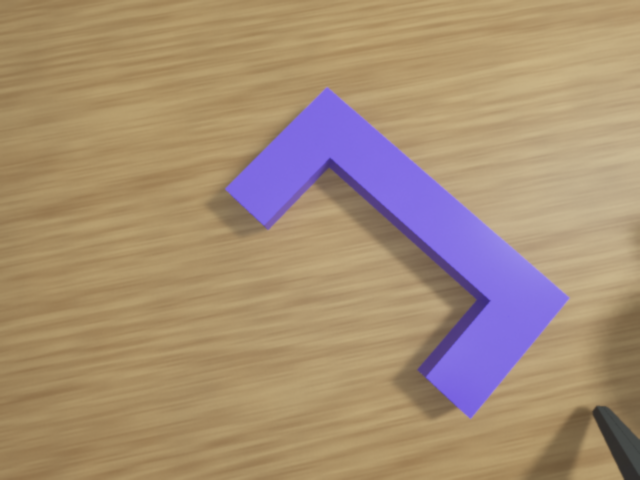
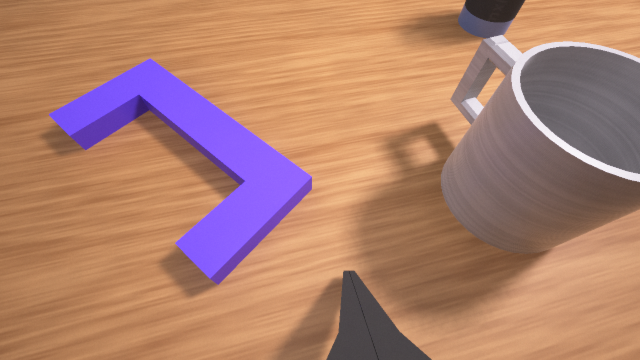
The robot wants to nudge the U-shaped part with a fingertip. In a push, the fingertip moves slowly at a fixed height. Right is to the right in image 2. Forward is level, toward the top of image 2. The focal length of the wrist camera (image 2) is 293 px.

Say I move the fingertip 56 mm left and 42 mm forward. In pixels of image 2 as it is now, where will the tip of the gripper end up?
[251, 201]

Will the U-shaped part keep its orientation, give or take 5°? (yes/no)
yes

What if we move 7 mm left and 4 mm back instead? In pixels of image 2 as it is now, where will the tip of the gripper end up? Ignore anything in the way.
[336, 282]

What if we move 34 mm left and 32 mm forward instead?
[287, 218]
